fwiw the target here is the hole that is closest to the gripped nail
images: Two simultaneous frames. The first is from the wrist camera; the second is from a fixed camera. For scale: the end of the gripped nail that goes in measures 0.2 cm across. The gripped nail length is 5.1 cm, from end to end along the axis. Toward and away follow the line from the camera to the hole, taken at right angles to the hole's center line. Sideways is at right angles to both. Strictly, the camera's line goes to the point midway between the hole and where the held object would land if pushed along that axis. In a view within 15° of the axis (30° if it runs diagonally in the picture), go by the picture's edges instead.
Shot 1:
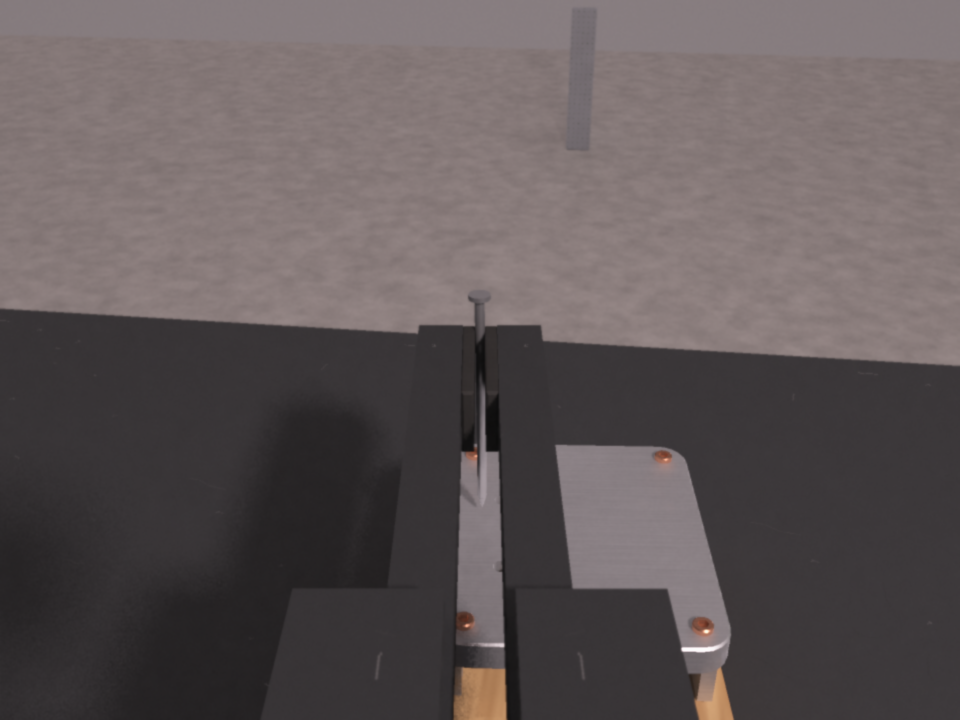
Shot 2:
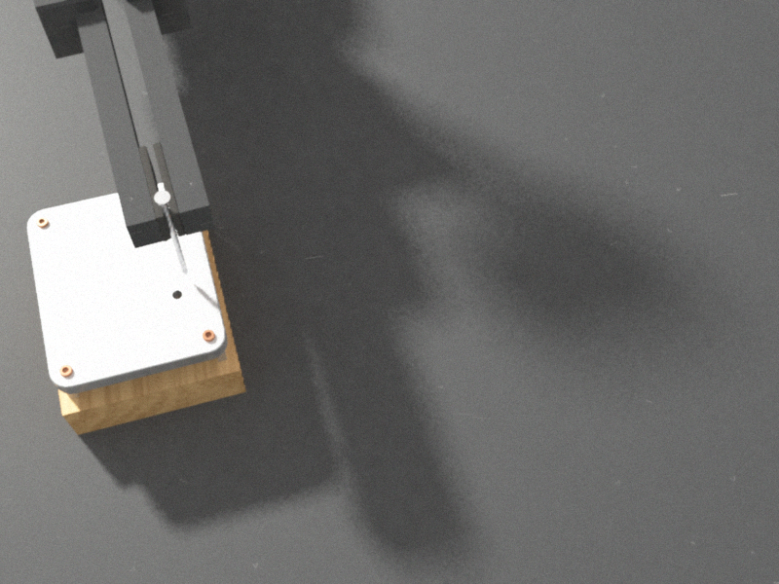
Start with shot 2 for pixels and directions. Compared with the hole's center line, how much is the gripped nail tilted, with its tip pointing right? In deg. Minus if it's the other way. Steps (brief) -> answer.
Tip at (186, 275)
50 mm back along its center line: (162, 199)
If it were straight, that would be at (159, 195)
The difference has a component of 1.7 px right
At about 3.54 px/mm, that's 1.7 / 3.54 = 0.5 mm
Its rear end leans asin(0.5 / 50) = 1° that way, so its tip points left
Answer: -1
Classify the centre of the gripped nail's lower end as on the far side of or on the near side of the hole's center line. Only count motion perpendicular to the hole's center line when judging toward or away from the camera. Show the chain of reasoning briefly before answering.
Shot 2: tip at (186, 275), hole at (177, 294)
Shot 1: tip at (482, 506), hole at (502, 499)
Let g be the gap along the axis, d the offset away from shot 2's camera, and s the offset to the right in shot 2
s ≈ 4.9 mm
In shot 2 it looks 5.1 mm out along the axis: 0.47 g + 0.88 d - 0.01 s = 5.1
In shot 1 it looks -1.5 mm out along the axis: 0.79 g - 0.6 d - 0.06 s = -1.5
Solving: g = 2.1 mm, d = 4.7 mm
Answer: Far side
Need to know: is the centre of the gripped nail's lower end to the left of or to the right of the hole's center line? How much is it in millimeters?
4.9 mm right
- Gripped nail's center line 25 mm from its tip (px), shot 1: (480, 408)
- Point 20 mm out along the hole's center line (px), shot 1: (503, 426)
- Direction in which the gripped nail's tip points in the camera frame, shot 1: [0.01, 0.89, 0.46]
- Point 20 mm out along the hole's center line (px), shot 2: (166, 266)
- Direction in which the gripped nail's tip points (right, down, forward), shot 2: [-0.04, 0.42, 0.91]
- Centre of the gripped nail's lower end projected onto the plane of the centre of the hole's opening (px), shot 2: (187, 278)
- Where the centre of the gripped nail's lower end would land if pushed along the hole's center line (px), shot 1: (482, 513)
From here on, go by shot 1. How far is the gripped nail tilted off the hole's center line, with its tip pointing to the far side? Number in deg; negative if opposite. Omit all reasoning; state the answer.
-2
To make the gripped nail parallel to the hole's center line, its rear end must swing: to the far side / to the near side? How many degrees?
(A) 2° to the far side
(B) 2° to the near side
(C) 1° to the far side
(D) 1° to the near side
B
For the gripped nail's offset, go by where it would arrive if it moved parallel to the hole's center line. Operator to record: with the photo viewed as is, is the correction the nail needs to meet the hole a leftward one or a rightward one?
Rightward
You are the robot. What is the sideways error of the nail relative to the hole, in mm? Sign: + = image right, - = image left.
-4.5 mm
